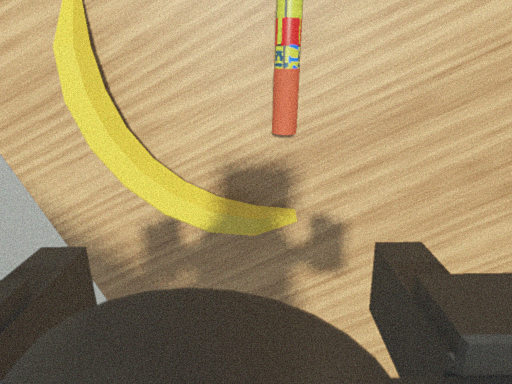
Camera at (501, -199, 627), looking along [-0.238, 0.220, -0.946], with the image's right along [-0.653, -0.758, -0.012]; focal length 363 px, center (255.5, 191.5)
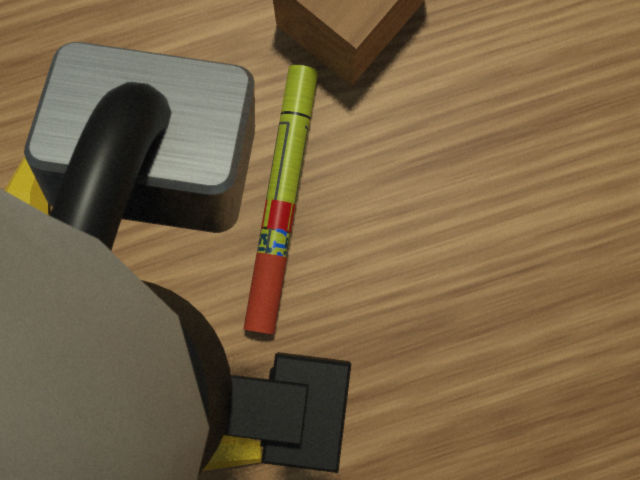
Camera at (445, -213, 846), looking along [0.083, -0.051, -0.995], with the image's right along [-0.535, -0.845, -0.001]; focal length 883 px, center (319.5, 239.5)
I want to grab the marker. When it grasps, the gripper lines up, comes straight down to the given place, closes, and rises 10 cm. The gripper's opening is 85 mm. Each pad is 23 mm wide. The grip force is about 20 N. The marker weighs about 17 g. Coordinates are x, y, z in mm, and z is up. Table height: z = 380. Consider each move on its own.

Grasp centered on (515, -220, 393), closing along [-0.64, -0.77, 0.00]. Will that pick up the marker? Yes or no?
No

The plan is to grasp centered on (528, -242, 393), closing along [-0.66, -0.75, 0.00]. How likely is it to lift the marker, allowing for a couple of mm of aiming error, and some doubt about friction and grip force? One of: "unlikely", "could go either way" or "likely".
unlikely

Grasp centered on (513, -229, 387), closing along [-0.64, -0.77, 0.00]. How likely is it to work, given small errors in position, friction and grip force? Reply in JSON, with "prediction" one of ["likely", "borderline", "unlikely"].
{"prediction": "likely"}

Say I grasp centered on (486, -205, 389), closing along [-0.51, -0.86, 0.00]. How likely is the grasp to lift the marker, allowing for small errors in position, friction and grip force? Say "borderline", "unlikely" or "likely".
borderline
